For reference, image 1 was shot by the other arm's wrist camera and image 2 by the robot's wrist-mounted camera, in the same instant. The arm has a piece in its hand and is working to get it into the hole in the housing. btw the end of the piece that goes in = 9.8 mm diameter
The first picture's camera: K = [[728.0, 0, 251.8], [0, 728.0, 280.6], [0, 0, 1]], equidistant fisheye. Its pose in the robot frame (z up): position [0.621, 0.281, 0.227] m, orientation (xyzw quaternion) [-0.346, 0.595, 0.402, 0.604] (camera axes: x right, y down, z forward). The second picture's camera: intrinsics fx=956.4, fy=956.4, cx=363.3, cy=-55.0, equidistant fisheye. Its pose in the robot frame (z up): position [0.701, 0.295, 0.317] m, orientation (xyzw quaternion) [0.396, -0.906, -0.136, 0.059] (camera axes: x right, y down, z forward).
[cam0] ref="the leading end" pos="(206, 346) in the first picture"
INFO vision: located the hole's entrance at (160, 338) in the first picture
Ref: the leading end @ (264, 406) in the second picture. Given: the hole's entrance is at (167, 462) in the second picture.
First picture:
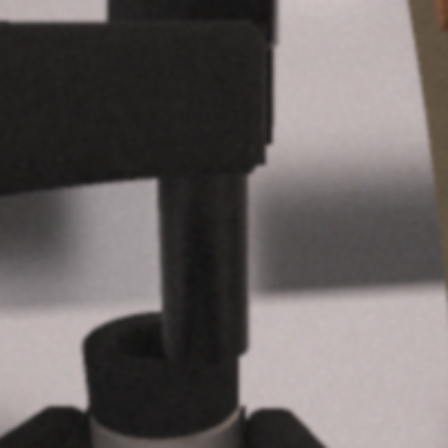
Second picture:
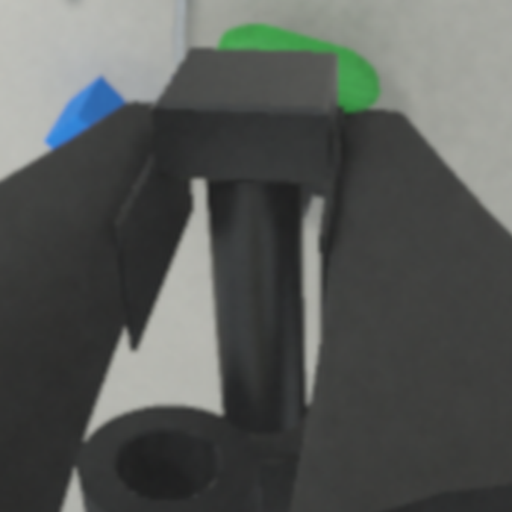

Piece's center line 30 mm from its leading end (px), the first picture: (200, 78)
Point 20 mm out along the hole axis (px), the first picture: (151, 186)
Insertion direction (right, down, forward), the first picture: [0.01, 0.95, 0.32]
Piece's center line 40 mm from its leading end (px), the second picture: (251, 84)
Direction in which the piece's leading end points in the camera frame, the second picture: [-0.01, 0.97, 0.22]
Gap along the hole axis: 0.35 cm
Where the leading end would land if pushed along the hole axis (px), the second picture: (264, 428)
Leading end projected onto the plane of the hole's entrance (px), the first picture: (207, 374)
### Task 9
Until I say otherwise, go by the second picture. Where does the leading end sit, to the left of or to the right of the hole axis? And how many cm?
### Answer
Right, 1.12 cm
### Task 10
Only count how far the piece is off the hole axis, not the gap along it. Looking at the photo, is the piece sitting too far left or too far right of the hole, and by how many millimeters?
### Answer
Too far right, 11.2 mm
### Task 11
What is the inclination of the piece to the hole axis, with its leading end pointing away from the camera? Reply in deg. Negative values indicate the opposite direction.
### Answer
-1
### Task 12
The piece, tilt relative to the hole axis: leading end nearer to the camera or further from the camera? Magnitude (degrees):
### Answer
Nearer, 1 degree
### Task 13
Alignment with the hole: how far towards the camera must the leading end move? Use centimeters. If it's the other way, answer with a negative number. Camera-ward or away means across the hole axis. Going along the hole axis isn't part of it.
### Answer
0.53
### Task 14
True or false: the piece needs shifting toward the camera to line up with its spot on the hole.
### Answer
True
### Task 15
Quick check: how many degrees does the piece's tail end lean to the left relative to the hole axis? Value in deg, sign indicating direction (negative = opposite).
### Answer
1
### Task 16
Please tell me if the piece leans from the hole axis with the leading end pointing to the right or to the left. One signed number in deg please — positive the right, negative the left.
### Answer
1
